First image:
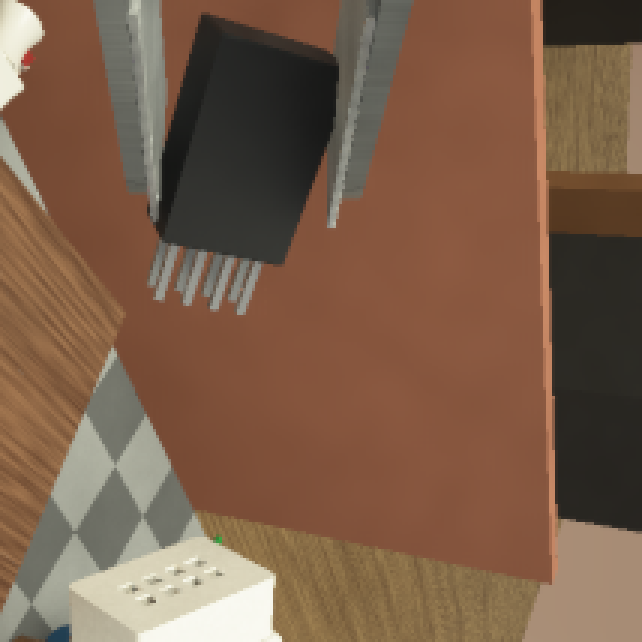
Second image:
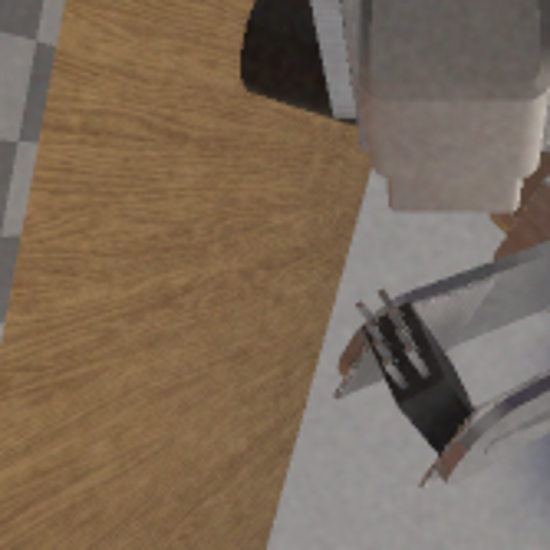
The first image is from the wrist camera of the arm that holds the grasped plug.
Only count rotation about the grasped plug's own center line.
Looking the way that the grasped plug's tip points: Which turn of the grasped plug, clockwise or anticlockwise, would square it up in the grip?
Clockwise
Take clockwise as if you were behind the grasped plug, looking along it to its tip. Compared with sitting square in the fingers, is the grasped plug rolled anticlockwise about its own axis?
Yes
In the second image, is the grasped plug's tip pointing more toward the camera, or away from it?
Toward
